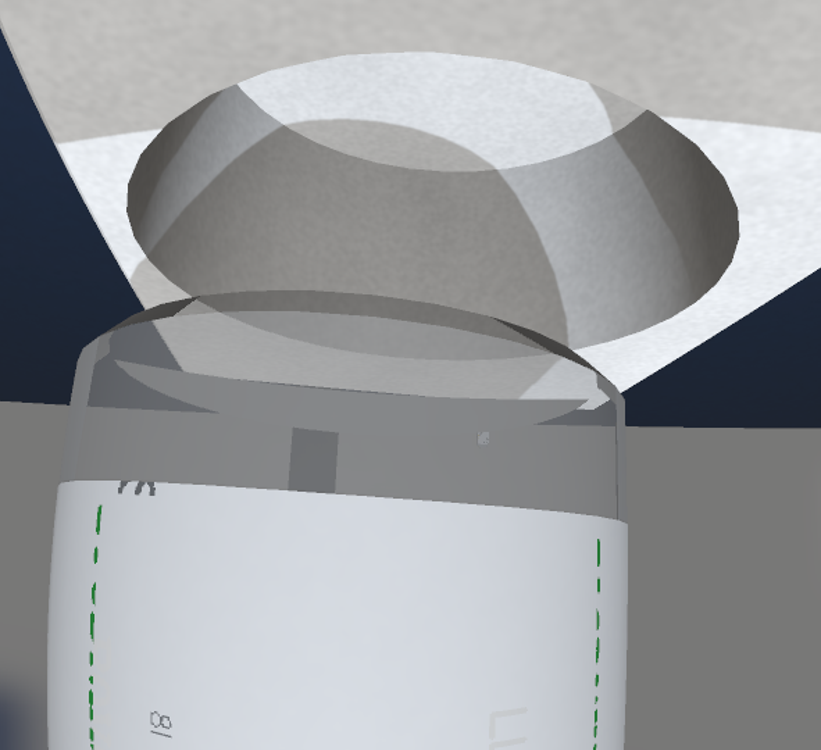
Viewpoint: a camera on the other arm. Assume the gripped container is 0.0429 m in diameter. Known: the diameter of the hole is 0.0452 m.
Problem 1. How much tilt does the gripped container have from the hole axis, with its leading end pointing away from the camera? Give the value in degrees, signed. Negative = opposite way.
-1

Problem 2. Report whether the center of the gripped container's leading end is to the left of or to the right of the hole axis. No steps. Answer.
left

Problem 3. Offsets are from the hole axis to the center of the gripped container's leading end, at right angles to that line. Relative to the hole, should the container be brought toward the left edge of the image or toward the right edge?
It should be brought toward the right edge.

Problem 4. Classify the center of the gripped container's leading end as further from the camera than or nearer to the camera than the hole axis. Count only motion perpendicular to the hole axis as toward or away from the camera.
further

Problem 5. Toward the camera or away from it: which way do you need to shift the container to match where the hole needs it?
Toward
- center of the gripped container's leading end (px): x=351, y=387
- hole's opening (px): x=429, y=265
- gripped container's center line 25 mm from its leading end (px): x=336, y=704
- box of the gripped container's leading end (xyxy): [110, 291, 597, 435]
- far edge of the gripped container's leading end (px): x=356, y=433
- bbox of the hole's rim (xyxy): [128, 53, 738, 359]
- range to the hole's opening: 5.1 cm
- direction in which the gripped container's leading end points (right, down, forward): [0.02, -0.96, 0.28]

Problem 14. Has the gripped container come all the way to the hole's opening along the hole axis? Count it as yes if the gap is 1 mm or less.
no
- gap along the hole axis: 7.9 mm
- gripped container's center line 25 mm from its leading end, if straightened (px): x=336, y=704
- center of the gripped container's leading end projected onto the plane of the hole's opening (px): x=359, y=296
